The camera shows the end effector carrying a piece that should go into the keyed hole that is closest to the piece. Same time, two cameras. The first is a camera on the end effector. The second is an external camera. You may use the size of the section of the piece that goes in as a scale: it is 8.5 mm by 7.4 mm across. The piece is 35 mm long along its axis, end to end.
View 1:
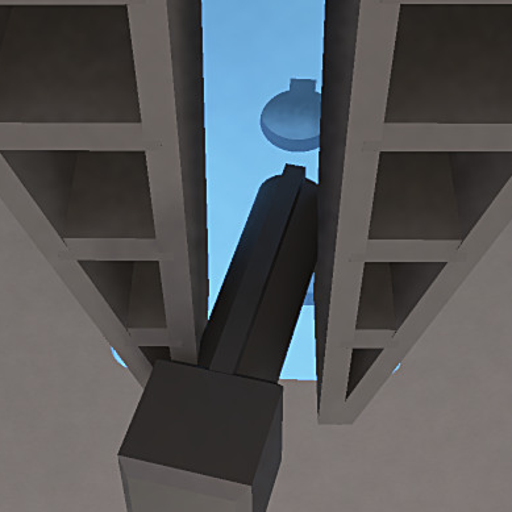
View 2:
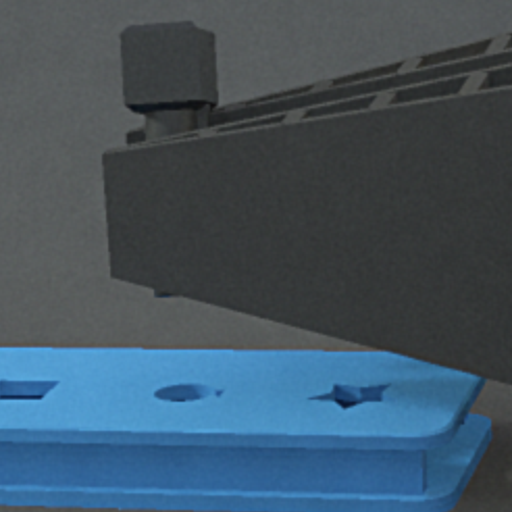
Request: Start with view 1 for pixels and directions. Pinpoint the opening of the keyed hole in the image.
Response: [299, 121]

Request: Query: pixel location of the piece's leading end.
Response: [295, 202]

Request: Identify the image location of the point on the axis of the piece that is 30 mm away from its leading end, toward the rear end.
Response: [203, 459]

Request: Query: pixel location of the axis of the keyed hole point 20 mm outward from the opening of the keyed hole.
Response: [303, 257]

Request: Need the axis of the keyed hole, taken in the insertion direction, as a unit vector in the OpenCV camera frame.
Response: [0.03, -0.74, 0.67]

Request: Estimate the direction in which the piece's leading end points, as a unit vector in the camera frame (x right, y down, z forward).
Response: [0.28, -0.75, 0.61]

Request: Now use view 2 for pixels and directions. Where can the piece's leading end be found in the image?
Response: [182, 296]

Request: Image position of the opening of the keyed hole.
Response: [184, 392]

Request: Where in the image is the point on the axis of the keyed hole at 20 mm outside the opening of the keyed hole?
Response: [174, 245]

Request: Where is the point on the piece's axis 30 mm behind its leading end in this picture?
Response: [169, 67]

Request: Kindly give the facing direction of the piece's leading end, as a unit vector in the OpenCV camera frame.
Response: [0.05, 1.00, -0.01]

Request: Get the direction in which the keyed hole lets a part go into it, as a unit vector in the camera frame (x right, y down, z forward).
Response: [0.07, 0.97, 0.25]

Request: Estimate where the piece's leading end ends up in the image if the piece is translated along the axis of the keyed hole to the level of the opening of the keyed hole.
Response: [188, 391]

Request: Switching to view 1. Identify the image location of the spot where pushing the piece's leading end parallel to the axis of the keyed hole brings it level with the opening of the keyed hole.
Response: [293, 118]

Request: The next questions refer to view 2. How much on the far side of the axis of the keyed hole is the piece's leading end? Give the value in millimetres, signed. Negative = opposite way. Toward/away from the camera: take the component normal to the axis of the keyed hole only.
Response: +0.5

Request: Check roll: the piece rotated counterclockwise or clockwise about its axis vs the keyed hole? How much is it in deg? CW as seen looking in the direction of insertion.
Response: counterclockwise, 3°

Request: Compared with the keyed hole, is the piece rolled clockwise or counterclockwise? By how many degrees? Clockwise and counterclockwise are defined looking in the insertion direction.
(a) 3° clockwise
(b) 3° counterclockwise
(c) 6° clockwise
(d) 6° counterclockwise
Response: b

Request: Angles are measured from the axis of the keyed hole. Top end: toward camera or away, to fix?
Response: toward

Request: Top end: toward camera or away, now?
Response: away
